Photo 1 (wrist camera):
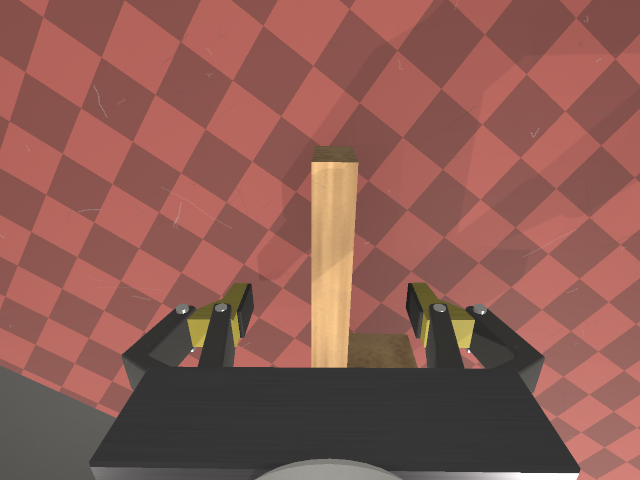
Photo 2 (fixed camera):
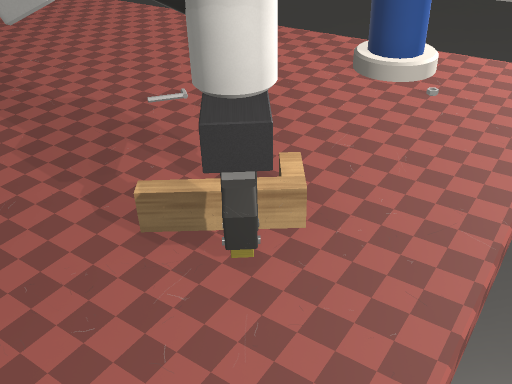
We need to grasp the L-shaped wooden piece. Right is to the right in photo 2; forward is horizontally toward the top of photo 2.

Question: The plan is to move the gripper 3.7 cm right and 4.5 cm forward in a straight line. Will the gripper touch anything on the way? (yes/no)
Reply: yes
